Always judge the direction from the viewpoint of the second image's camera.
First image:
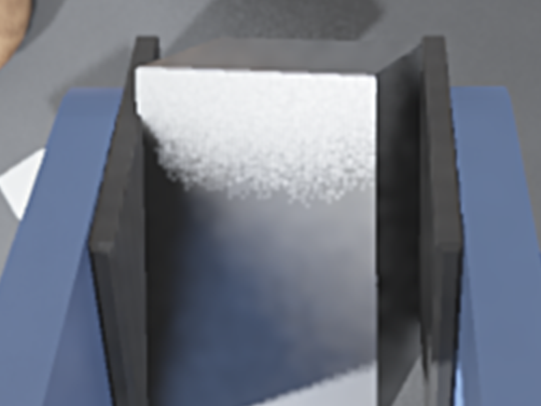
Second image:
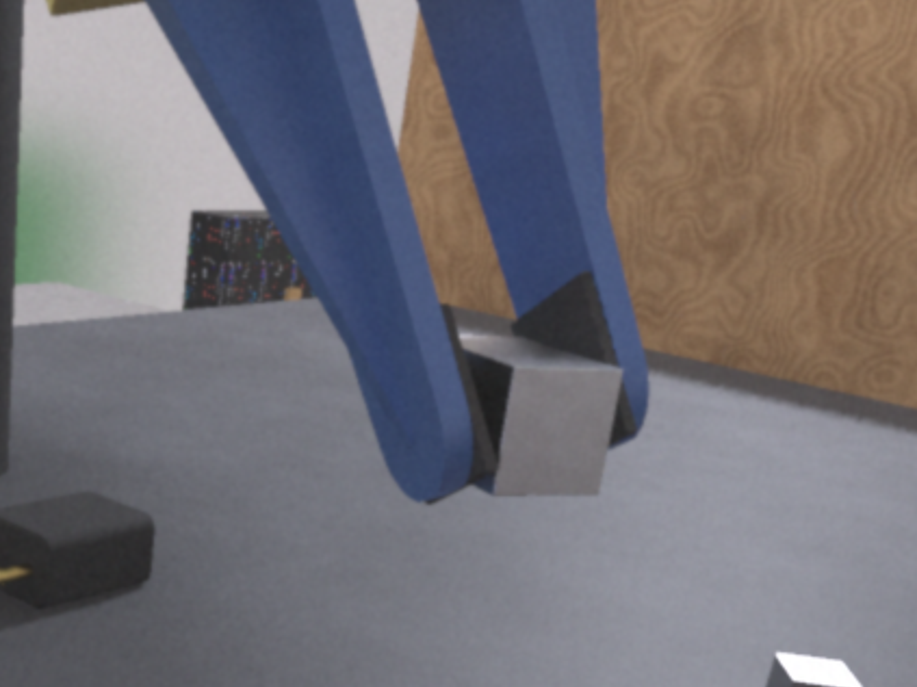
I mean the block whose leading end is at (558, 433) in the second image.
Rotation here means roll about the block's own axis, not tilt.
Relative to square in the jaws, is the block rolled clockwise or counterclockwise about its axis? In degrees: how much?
clockwise, 14 degrees
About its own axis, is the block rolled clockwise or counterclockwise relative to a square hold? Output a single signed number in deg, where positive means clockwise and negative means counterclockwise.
14
